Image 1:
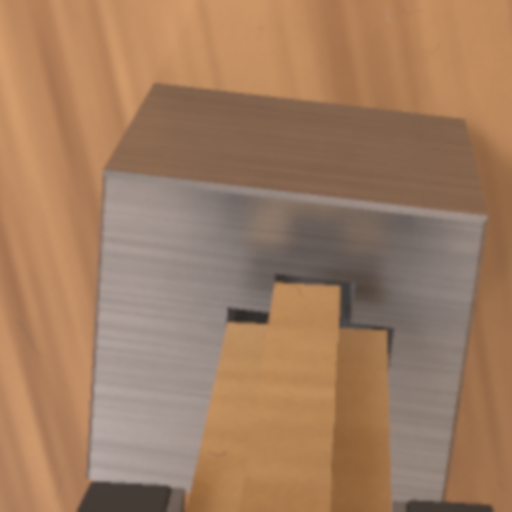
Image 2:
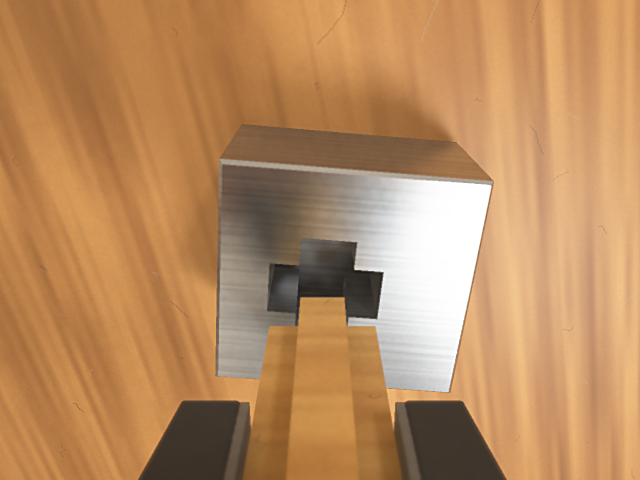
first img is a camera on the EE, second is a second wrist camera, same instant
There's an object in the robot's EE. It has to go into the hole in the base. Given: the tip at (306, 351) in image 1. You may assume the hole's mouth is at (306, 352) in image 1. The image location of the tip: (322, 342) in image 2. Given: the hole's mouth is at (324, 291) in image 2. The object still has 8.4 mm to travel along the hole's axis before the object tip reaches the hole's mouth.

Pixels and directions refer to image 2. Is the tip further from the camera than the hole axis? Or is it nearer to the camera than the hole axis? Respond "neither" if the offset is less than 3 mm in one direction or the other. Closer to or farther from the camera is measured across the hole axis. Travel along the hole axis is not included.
further
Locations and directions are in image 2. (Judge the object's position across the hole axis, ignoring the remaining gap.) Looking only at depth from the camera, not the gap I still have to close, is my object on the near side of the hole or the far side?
It's on the far side.
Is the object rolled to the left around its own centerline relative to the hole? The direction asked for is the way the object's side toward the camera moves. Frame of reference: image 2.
yes
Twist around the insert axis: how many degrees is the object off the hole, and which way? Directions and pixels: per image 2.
5°, counterclockwise
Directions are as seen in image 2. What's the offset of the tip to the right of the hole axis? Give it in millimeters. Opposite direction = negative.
-0.5
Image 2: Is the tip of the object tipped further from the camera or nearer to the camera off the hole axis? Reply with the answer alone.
further
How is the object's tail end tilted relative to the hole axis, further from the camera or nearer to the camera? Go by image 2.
nearer
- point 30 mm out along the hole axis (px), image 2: (325, 389)
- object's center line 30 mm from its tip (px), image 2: (322, 460)
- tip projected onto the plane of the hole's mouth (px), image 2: (322, 319)
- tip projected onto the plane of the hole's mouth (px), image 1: (310, 311)
